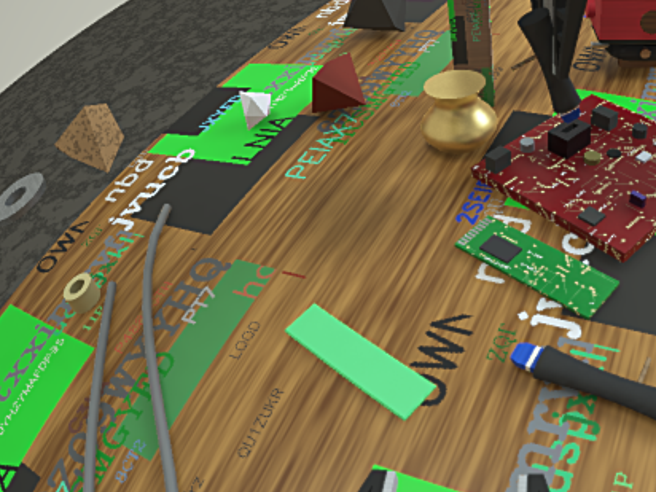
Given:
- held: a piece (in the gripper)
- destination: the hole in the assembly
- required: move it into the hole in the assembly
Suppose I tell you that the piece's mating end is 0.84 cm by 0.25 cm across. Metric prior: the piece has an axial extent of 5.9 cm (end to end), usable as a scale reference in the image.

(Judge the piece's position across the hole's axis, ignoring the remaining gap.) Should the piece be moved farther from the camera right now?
Yes
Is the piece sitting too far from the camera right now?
No
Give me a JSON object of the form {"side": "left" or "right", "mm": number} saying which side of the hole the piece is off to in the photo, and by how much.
{"side": "right", "mm": 1.1}
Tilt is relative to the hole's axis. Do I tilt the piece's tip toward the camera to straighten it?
Yes.
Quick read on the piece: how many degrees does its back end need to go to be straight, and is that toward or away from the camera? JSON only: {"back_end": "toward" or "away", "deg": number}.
{"back_end": "away", "deg": 16.0}
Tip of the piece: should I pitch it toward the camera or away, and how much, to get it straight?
Toward, 16.0°
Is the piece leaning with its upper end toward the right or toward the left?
Its upper end is leaning toward the left.
